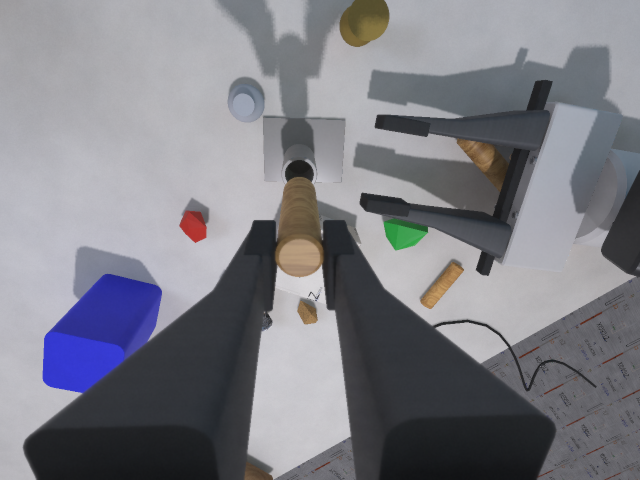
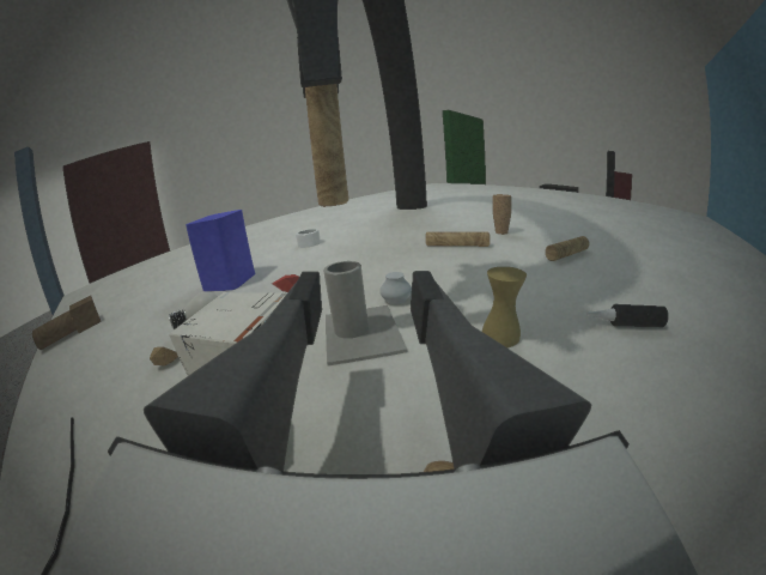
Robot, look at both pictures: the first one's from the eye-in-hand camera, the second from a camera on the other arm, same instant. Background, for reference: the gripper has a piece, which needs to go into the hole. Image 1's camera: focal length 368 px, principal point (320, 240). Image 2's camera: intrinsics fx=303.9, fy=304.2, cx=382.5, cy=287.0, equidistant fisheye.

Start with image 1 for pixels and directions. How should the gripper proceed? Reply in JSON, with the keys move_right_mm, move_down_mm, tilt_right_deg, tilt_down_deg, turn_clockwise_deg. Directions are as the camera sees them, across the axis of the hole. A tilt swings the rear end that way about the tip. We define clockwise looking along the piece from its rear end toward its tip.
{"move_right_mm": 0.0, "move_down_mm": 0.0, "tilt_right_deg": 0, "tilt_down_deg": 0, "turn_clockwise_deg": 0}
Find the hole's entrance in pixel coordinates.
(299, 174)
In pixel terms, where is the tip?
(299, 191)
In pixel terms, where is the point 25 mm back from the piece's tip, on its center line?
(299, 208)
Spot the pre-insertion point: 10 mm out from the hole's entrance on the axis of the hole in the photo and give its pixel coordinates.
(299, 178)
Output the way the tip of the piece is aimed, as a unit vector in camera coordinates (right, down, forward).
[-0.05, -0.42, 0.91]
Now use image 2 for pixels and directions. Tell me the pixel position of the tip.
(334, 204)
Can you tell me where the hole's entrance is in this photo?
(342, 266)
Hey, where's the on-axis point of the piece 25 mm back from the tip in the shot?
(328, 159)
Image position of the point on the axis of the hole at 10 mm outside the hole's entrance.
(339, 250)
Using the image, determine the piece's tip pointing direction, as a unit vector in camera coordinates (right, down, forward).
[0.09, 0.91, 0.40]
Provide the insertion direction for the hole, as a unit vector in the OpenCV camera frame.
[0.09, 0.91, 0.40]
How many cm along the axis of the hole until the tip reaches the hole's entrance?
3.61 cm
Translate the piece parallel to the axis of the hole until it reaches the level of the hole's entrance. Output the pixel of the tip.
(342, 266)
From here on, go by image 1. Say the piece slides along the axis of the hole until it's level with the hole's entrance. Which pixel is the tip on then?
(299, 174)
